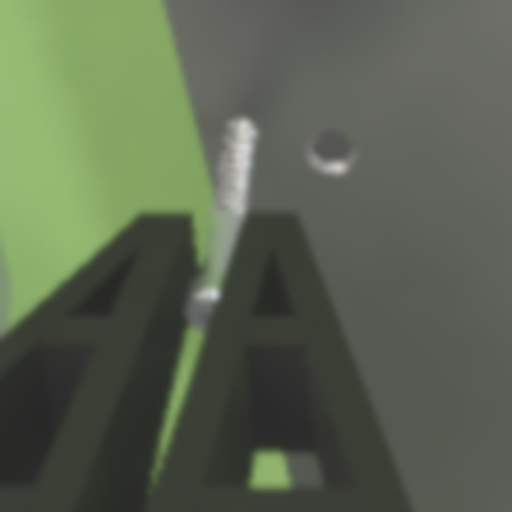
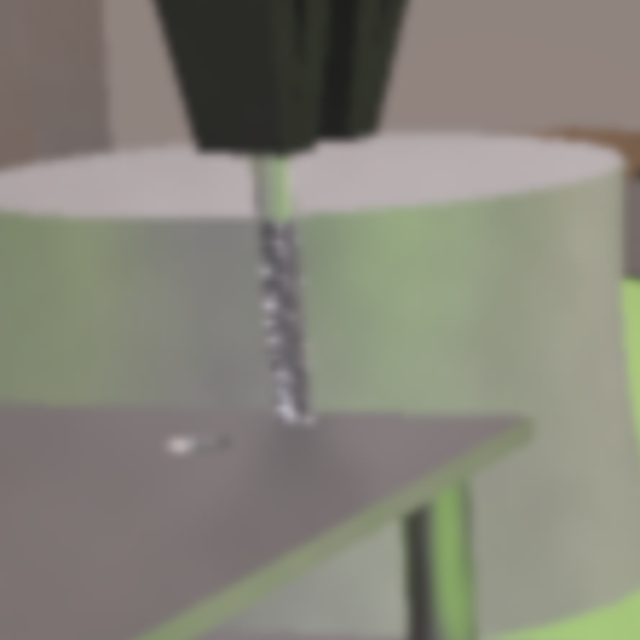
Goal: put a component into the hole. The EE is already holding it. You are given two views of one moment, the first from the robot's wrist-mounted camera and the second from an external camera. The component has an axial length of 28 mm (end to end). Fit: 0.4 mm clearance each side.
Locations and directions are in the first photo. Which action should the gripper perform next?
Tilt the component's back end 3° left, pivoting on its tip. Shift the component 9.1 mm right. Then slide it straight in.
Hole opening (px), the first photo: [331, 151]
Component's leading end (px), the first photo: [241, 131]
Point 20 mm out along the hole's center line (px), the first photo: [309, 280]
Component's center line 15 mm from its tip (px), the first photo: [226, 224]
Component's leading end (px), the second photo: [294, 419]
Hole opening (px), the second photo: [199, 444]
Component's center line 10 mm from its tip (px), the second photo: [282, 282]
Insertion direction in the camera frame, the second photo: [0.04, 0.99, 0.17]
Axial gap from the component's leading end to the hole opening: 0.2 mm
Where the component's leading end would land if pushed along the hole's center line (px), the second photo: [294, 422]
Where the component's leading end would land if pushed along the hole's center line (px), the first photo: [241, 130]
